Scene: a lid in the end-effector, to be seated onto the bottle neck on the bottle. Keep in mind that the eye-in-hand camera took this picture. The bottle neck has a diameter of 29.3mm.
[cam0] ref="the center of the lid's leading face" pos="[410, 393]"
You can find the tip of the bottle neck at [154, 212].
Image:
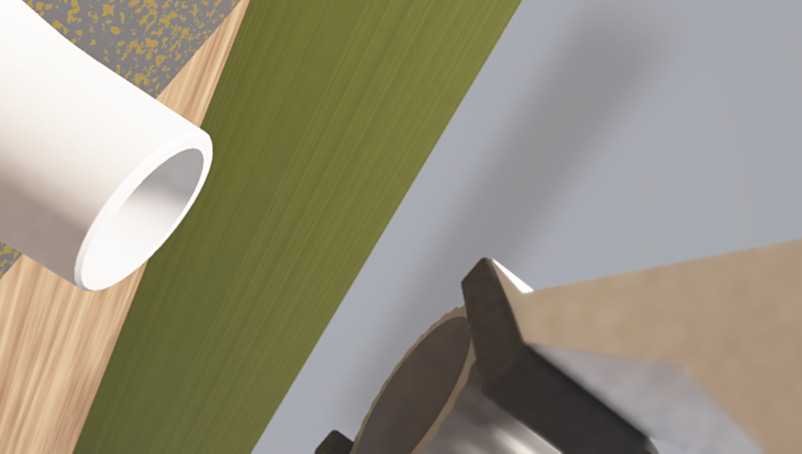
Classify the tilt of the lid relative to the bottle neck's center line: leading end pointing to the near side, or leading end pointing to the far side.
Near side

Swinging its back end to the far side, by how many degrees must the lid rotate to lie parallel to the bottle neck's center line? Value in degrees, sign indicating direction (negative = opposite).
-2

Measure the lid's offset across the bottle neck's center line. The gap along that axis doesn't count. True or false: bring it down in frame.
False

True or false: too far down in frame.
True

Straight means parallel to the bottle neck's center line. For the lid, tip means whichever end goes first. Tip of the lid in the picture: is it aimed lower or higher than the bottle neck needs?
higher

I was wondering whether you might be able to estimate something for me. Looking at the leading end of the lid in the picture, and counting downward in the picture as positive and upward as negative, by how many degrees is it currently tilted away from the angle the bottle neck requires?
-4°

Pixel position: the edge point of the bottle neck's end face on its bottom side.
[93, 289]

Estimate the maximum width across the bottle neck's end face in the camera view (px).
191 px

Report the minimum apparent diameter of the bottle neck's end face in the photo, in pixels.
62 px

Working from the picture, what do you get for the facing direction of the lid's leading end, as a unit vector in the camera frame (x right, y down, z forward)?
[-0.79, -0.61, -0.10]

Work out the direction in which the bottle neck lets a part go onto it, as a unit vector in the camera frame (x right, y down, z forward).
[-0.83, -0.55, -0.09]

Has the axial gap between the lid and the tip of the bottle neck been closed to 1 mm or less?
No

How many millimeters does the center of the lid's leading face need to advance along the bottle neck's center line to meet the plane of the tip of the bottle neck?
50 mm

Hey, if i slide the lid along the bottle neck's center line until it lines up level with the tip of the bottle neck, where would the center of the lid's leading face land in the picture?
[145, 226]
